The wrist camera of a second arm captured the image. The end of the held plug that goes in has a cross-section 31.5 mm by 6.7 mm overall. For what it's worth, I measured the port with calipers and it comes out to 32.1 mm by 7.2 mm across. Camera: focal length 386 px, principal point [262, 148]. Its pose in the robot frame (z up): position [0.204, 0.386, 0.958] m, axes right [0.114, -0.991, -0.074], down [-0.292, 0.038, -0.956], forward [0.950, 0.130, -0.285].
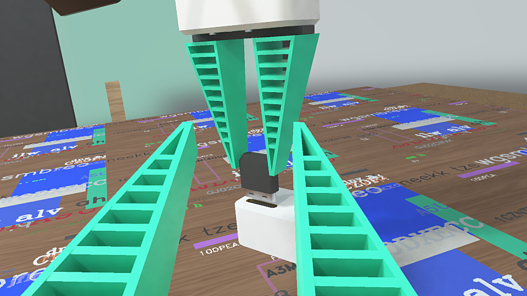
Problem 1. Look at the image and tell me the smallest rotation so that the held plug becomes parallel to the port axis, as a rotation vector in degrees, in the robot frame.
[0, 0, 0]
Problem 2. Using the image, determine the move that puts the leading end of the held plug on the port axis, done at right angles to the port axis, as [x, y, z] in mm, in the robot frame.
[0.2, -0.2, 0.0]
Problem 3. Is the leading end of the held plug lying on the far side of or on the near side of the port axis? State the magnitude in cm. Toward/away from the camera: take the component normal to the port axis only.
near side, 0.01 cm
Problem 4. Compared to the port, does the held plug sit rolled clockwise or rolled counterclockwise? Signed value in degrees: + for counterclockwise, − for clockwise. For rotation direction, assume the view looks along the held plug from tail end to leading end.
0
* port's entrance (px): [261, 203]
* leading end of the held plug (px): [260, 198]
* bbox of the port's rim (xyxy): [244, 198, 278, 208]
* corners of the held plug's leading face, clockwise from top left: [244, 196], [248, 193], [277, 200], [273, 203]
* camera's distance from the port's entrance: 33.3 cm
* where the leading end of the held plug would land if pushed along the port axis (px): [261, 203]
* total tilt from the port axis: 0°
